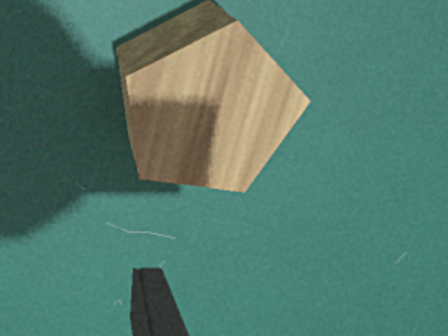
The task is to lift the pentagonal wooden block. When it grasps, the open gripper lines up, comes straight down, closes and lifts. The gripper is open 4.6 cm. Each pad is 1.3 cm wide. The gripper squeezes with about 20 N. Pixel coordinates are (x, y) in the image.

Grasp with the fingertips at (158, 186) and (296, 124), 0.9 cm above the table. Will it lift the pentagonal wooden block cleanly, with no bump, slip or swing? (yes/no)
no
